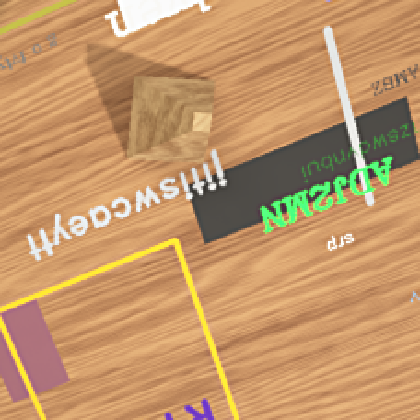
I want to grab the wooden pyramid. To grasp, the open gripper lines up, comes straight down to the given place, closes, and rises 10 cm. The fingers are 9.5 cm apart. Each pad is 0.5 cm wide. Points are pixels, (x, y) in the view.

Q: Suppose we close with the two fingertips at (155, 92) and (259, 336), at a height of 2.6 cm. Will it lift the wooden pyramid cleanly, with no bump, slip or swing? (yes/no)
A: no
